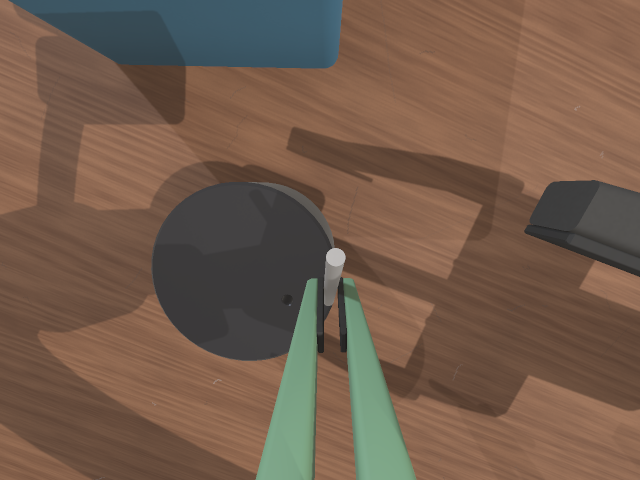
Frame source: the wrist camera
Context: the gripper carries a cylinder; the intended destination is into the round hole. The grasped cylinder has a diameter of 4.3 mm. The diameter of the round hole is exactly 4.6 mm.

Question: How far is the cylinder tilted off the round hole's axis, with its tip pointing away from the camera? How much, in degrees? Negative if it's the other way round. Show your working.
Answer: Tip at (328, 300)
50 mm back along its center line: (335, 258)
If it were straight, that would be at (328, 393)
The difference has a component of 115.8 px towards the camera
At about 4.18 px/mm, that's 115.8 / 4.18 = 27.7 mm
Its rear end leans asin(27.7 / 50) = 34° that way, so its tip points away from the camera
Final answer: 34

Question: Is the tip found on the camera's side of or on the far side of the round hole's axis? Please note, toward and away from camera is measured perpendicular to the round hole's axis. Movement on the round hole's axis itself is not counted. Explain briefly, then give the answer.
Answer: Tip at (328, 300), round hole at (287, 300)
Gap along the axis ≈ 6.4 mm
Pushed straight in, it lands at (328, 294)
Its miss has a component of 13.0 px towards the camera
Scale that way ≈ 2.27 px/mm
Offset = 13.0 / 2.27 = 5.7 mm
Final answer: camera's side

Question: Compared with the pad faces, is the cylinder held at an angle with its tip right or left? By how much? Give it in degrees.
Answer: 3° left

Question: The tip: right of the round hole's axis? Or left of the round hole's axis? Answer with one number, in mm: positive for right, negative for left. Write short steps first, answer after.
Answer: Tip at (328, 300), round hole at (287, 300)
Gap along the axis ≈ 6.4 mm
Pushed straight in, it lands at (328, 294)
Its miss has a component of 39.1 px right
Scale that way ≈ 2.42 px/mm
Offset = 39.1 / 2.42 = 16.2 mm
Final answer: 16.2
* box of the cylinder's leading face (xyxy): [322, 294, 333, 306]
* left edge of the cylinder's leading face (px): (322, 299)
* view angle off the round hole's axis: 24°
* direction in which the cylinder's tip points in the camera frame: [-0.01, 0.39, 0.92]
